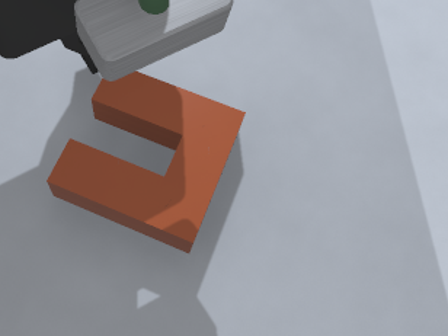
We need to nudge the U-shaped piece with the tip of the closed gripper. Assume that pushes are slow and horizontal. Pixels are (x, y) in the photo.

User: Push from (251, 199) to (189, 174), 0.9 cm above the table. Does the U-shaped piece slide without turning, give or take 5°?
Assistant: Yes.

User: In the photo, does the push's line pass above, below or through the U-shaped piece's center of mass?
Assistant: Through it

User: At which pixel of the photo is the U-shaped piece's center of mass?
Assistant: (155, 156)
